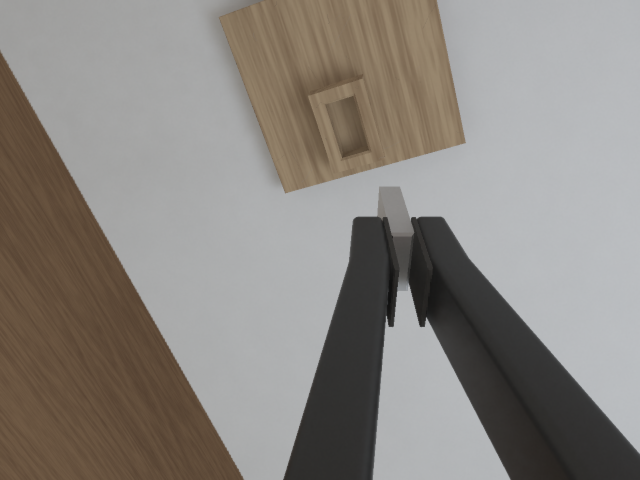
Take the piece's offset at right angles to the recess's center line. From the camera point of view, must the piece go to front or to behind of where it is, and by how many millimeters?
To front, 7.4 mm

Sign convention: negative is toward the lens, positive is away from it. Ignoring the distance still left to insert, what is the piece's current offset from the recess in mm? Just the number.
7.4

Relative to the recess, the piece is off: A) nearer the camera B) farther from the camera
B

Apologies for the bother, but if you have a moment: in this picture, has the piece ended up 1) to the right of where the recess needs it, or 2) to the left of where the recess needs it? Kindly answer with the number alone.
1

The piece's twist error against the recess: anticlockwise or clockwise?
The twist error is clockwise.

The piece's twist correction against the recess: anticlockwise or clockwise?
The twist correction is anticlockwise.

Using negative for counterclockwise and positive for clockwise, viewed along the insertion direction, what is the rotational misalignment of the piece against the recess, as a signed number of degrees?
+18°

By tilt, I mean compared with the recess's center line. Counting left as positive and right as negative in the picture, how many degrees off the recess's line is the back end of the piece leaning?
-5°

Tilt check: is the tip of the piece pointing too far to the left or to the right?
left

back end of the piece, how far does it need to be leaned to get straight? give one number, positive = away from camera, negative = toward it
-4°
